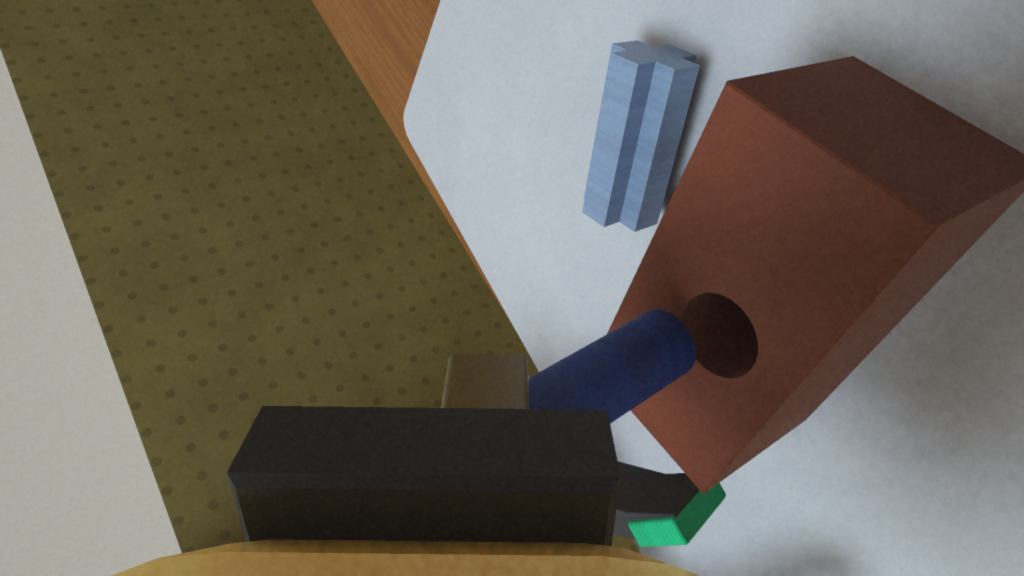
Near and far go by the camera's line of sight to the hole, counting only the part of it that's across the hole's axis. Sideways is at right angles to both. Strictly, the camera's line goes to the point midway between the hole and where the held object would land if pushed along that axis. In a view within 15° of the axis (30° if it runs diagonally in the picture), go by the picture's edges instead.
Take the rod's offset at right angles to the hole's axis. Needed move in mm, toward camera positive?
8.8 mm
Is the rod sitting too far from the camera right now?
Yes
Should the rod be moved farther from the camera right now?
No
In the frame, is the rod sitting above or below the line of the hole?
Above
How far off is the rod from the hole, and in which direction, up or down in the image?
4.2 mm up
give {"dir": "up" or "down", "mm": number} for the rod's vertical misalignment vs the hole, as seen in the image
{"dir": "up", "mm": 4.2}
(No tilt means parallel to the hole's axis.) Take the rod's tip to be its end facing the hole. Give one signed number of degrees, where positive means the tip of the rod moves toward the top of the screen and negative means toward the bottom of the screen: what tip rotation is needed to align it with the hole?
-3
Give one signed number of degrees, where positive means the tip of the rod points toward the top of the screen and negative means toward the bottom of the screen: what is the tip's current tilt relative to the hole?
3
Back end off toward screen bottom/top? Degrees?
Toward screen bottom, 3°
